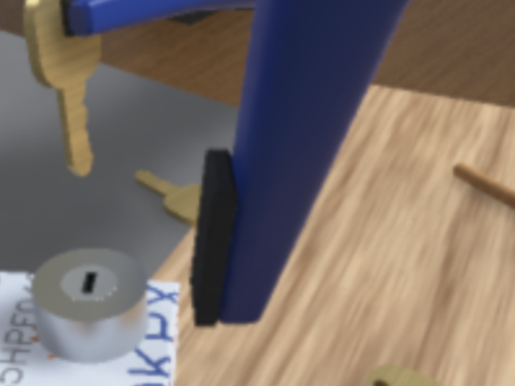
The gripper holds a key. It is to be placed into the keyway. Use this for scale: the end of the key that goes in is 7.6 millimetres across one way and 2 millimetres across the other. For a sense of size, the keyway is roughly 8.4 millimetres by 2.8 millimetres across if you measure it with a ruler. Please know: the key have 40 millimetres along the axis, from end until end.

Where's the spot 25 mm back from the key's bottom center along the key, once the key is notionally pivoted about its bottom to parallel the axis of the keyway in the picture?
(75, 64)
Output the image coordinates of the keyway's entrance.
(89, 282)
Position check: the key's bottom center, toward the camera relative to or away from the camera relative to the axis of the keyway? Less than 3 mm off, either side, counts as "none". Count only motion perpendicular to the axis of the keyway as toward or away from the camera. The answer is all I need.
none
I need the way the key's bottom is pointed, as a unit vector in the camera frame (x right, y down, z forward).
[0.12, 0.88, 0.46]
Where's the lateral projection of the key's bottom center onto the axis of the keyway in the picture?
(82, 173)
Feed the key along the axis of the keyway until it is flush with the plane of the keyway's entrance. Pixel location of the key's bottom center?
(89, 282)
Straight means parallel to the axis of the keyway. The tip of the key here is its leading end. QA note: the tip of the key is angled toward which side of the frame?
Right
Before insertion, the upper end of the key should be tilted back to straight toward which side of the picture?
Right
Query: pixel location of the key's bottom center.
(82, 173)
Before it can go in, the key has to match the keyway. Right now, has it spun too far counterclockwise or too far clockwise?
clockwise
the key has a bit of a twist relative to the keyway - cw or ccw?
cw
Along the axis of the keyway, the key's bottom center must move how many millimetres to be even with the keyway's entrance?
30 mm
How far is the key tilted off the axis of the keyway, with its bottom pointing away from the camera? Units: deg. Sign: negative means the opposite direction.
-11
